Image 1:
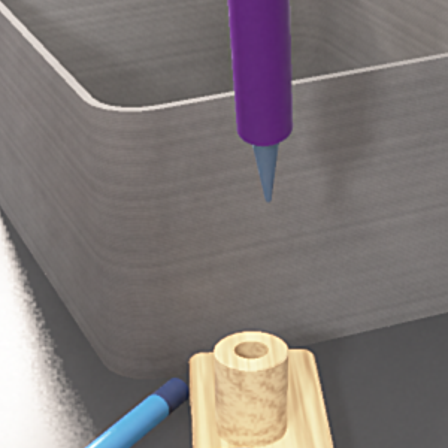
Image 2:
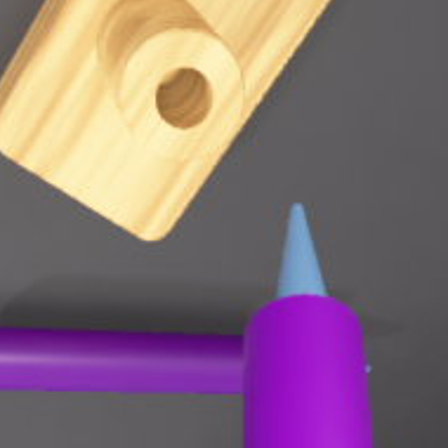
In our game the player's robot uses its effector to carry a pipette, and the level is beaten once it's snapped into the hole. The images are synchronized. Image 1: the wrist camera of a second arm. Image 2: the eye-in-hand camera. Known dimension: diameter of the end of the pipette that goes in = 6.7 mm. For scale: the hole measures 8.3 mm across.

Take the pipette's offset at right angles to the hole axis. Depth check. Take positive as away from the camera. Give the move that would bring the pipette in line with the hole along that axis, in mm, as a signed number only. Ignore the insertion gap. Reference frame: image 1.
-2.8
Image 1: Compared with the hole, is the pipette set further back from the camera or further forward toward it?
Further back
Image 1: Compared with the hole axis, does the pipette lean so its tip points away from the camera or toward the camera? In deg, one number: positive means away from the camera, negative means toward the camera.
19
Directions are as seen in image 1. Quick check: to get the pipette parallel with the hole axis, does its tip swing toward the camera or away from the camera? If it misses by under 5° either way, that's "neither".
toward
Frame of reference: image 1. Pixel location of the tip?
(268, 200)
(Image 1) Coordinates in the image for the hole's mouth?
(251, 349)
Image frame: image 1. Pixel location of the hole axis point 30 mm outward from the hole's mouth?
(251, 236)
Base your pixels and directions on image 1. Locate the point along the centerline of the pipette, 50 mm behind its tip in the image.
(259, 14)
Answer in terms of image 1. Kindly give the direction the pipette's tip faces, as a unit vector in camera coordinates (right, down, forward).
[0.13, 0.58, 0.80]
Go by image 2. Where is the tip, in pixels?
(297, 208)
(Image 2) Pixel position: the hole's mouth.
(184, 98)
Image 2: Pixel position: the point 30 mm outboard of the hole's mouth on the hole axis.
(239, 181)
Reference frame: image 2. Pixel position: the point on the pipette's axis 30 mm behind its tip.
(305, 402)
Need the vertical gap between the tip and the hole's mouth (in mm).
37.7 mm
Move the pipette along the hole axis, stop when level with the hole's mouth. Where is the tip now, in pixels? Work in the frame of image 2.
(217, 99)
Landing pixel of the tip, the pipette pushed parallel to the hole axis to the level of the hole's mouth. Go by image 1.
(267, 343)
